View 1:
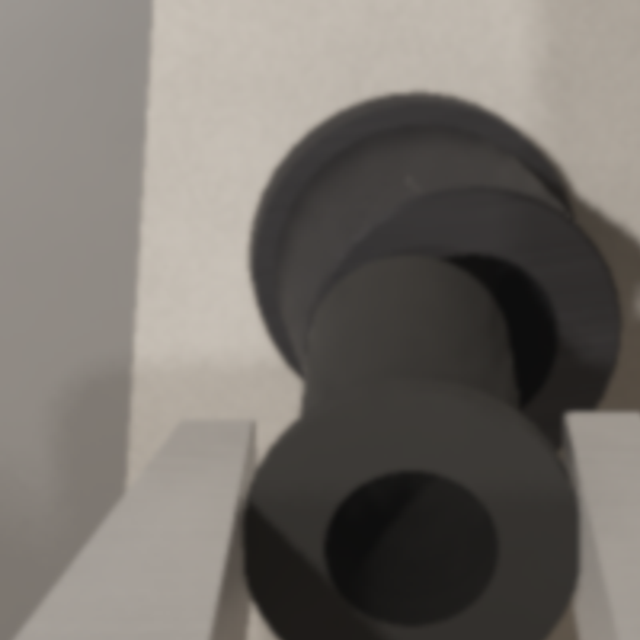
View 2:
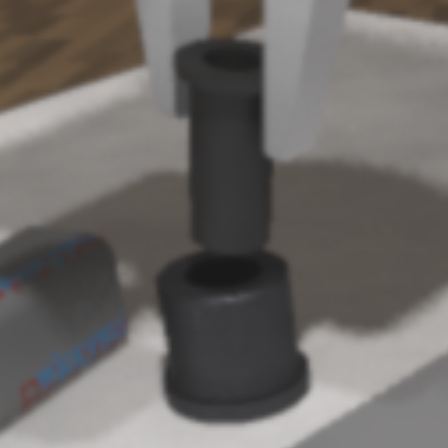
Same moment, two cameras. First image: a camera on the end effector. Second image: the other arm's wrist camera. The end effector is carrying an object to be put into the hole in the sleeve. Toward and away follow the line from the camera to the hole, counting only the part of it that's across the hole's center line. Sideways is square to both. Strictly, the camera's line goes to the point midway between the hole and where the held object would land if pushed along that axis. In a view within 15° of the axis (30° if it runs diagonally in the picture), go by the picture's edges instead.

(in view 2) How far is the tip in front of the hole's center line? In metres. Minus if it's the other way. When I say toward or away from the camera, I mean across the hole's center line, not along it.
0.007
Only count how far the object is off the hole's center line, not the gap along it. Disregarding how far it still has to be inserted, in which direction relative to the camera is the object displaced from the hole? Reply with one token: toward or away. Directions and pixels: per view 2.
toward
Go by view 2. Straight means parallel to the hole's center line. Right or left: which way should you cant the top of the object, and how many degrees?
Left, 8 degrees
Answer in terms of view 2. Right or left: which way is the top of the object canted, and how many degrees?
Right, 8 degrees
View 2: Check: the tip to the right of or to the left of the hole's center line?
Right
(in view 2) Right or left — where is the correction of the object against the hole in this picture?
Left
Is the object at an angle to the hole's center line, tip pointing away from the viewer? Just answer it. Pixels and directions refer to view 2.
Yes
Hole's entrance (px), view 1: (466,344)
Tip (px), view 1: (408,351)
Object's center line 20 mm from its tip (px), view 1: (409,460)
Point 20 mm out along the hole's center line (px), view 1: (524,439)
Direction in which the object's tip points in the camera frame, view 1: [0.03, -0.40, 0.92]
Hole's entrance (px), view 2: (222,271)
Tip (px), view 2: (230,234)
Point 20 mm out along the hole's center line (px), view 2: (208,171)
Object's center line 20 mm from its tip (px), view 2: (231,131)
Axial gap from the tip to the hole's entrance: 0.010 m
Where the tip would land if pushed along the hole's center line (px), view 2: (236,284)
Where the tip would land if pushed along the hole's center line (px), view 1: (385,308)
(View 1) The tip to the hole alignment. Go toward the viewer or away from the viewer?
Away
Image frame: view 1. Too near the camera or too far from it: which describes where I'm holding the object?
Too near the camera.
